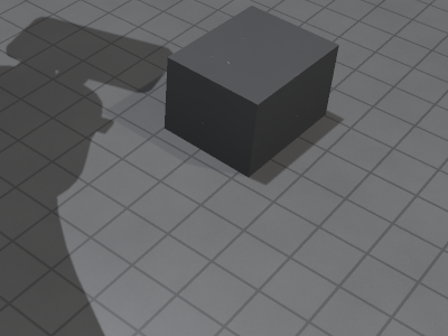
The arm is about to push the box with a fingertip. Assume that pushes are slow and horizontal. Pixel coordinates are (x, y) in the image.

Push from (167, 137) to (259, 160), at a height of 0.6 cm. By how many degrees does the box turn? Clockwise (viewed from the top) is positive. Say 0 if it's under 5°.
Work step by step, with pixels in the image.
In the image, it goes mostly right.
The center of mass is at (250, 87). Projected to the push's height, it's at (247, 111).
The push's line passes below the center of mass.
Pushing right, below the center of mass, turns it counterclockwise.
Answer: -19
